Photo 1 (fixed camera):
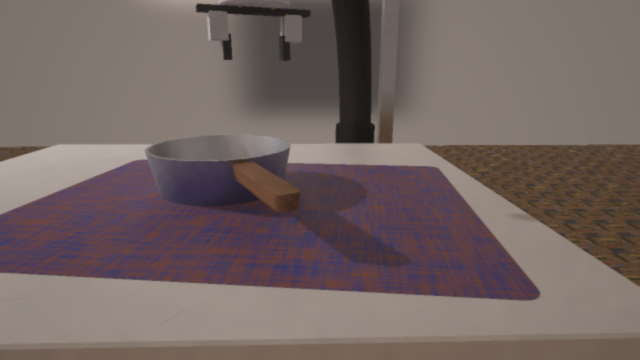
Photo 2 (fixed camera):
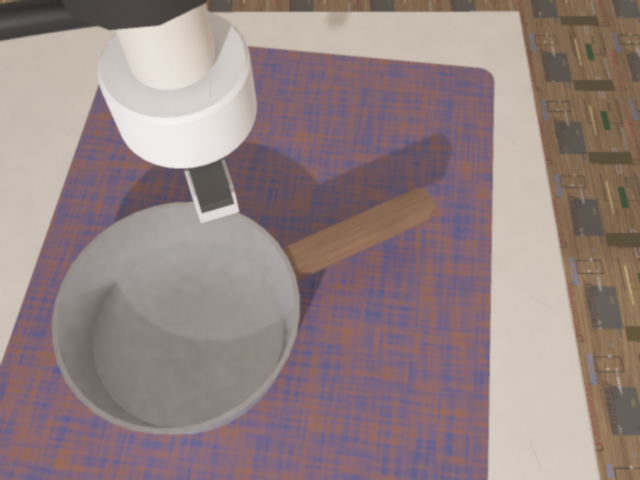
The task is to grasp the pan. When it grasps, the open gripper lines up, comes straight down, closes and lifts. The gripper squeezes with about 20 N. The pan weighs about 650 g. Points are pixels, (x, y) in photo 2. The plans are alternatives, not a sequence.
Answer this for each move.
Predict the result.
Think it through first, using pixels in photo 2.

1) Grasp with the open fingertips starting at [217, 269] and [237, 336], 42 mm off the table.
Way in: clear.
Between the pads: nothing. They close 33 mm to the side of it.
Answer: The fingers miss it, and close on air.

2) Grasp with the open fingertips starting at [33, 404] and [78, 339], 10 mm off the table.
Way in: a finger hits the pan at [58, 305].
Answer: A finger hits the pan on the way in.
